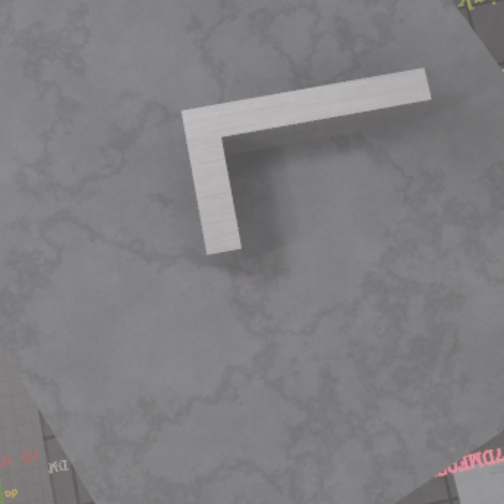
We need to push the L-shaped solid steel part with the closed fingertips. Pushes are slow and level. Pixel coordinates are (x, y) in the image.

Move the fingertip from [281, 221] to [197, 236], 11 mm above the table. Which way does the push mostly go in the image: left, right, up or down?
left

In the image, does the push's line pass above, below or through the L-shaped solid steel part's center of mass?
Below it

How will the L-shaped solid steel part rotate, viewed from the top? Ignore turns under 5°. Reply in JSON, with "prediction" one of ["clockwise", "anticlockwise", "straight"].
{"prediction": "clockwise"}
